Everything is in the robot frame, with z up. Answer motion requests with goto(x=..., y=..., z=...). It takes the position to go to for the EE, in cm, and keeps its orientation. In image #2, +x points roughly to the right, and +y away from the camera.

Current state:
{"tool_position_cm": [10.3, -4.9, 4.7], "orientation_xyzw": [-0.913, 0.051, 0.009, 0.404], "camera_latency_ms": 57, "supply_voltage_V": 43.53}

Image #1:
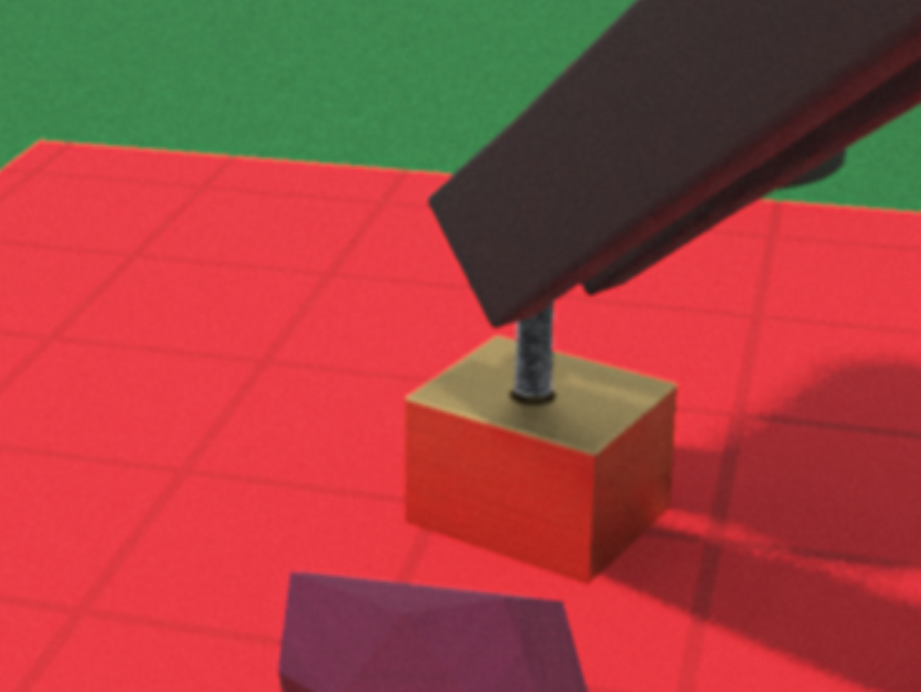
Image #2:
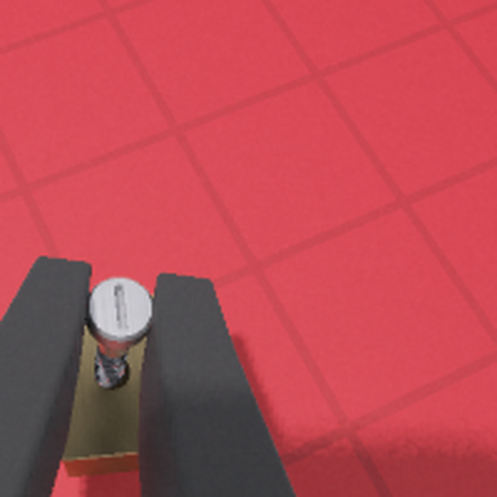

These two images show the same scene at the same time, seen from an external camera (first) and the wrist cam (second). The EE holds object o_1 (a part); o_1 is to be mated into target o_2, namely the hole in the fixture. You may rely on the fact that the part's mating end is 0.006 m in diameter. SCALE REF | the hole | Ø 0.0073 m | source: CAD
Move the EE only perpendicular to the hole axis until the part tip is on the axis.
goto(x=10.4, y=-4.8, z=4.7)
